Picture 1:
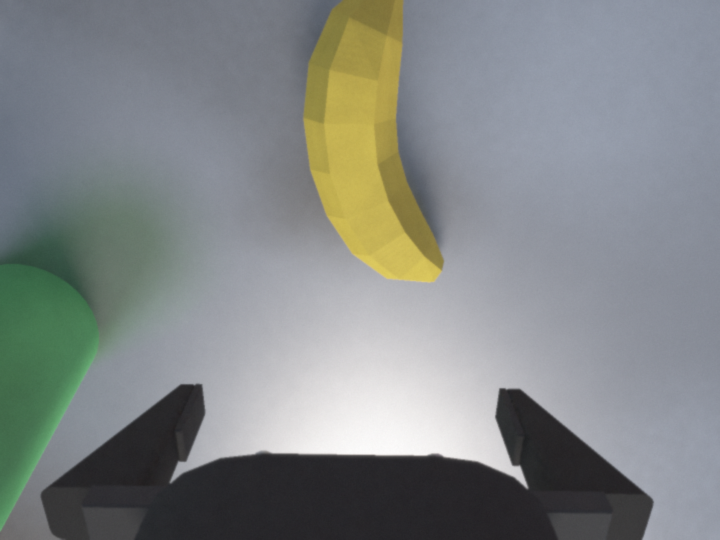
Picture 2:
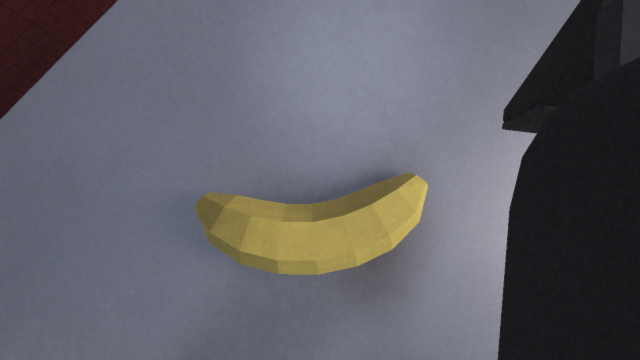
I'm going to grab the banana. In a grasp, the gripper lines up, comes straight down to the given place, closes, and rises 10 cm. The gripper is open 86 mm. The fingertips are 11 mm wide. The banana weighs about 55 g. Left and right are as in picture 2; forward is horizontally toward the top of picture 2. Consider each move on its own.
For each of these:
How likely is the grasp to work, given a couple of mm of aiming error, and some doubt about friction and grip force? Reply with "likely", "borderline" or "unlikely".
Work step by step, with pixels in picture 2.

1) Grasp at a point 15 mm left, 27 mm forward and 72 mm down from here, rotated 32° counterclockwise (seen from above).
Open fingertips: [362, 116] and [439, 276]
Their height above the table: 5 mm
Way in: clear.
The fingers overlap it by 18 mm from their tips.
Width at the pads: 26 mm
Once gripped, the pads press on it about 15° from head-on.
Weight: about 55 g
Center of mass: [313, 227], 44 mm horizontally from the middle of where it's gripped
The pads can hold that.
Answer: likely

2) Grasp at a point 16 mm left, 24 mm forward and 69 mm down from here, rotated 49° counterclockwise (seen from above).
Open fingertips: [340, 136] and [463, 268]
Their height above the table: 7 mm
Way in: clear.
The fingers overlap it by 16 mm from their tips.
Width at the pads: 26 mm
Once gripped, the pads press on it about 10° from head-on.
Weight: about 55 g
Center of mass: [313, 227], 43 mm horizontally from the middle of where it's gripped
The pads can hold that.
Answer: likely
